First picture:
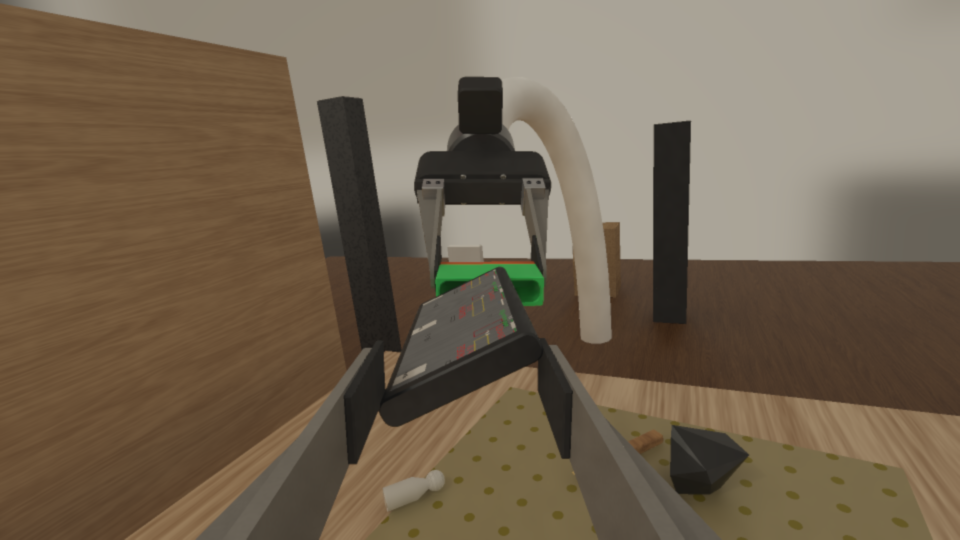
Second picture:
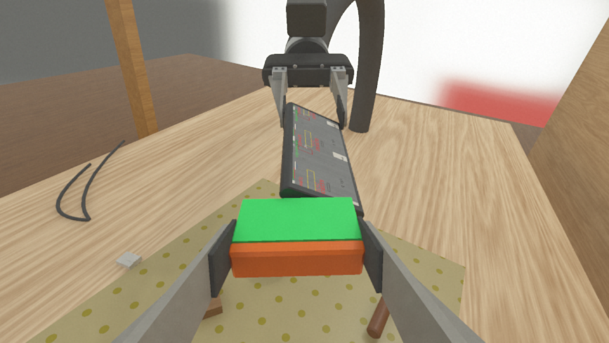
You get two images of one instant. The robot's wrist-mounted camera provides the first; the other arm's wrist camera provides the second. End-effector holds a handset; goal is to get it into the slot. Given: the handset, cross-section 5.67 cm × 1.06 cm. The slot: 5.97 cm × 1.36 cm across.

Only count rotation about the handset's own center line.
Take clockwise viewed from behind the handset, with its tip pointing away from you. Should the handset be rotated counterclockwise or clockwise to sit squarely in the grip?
Clockwise

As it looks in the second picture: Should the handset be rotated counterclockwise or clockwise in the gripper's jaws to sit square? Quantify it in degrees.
26° counterclockwise
